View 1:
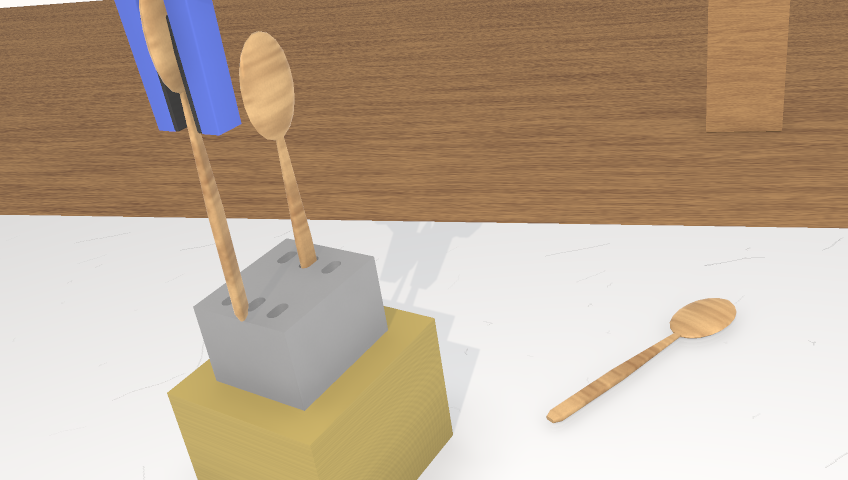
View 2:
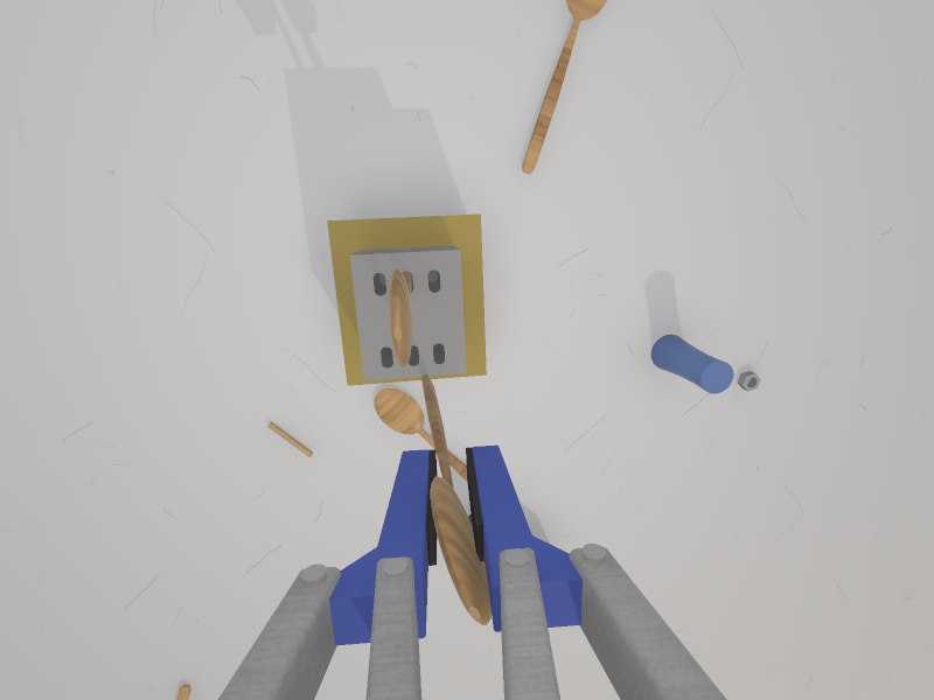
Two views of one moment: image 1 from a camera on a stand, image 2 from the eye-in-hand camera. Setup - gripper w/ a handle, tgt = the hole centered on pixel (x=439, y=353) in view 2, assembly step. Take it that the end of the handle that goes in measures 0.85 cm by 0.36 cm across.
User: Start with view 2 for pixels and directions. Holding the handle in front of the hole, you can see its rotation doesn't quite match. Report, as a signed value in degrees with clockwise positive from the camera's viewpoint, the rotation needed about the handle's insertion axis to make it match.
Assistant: +23 degrees

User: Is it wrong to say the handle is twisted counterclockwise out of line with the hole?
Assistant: No

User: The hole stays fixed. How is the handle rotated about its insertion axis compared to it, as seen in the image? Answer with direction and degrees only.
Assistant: counterclockwise 23 degrees

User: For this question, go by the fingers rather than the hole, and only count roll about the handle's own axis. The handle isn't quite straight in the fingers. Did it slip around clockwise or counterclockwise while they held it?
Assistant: It slipped around counterclockwise, 24 degrees.

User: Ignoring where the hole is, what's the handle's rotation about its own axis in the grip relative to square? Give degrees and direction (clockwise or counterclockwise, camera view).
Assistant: 24° counterclockwise

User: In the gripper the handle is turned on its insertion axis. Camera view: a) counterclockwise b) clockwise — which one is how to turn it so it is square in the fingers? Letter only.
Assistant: b

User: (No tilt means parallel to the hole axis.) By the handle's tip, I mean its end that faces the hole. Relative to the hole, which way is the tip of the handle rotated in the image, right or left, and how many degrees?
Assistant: Left, 3 degrees

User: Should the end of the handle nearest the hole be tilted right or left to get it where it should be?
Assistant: right

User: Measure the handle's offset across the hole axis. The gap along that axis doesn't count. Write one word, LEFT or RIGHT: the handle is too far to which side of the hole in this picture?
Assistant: LEFT

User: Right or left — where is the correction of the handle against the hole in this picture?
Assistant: Right

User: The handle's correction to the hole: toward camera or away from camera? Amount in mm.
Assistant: Toward camera, 11.2 mm.

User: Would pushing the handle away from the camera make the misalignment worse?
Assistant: Yes

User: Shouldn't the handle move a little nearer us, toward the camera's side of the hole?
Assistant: Yes
